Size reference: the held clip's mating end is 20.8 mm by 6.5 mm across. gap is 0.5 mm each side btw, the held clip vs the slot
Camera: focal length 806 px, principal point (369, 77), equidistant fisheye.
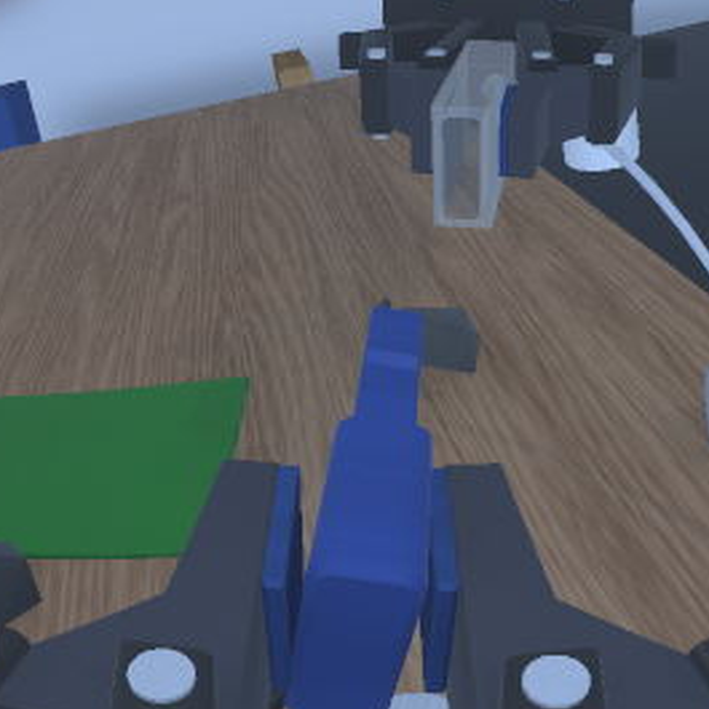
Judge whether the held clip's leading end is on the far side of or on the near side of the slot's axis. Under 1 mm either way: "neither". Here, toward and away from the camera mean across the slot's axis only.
far side
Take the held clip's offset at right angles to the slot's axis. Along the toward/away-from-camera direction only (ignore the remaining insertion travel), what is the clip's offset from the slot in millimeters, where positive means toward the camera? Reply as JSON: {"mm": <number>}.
{"mm": -2}
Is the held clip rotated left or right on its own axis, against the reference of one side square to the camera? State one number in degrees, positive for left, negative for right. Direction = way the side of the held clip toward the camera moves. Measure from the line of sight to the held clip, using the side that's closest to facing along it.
-3.2
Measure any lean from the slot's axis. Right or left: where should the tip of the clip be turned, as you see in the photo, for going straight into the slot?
right
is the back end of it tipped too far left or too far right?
right
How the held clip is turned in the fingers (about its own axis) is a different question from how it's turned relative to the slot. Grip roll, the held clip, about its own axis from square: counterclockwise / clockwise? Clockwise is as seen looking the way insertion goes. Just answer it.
clockwise
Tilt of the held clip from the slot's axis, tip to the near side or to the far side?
far side
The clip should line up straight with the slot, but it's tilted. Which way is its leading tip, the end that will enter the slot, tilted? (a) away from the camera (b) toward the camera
a
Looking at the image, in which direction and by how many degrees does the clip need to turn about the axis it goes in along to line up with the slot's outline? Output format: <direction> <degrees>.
counterclockwise 10.4
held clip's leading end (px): (386, 369)
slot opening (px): (461, 170)
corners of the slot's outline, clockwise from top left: (441, 117), (480, 118), (480, 220), (443, 218)
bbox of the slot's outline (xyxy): [441, 117, 480, 220]
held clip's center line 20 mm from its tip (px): (374, 465)
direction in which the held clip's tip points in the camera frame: [0.08, -0.22, 0.97]
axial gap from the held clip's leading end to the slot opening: 61 mm
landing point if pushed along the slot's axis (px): (461, 179)
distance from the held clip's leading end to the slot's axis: 2 mm
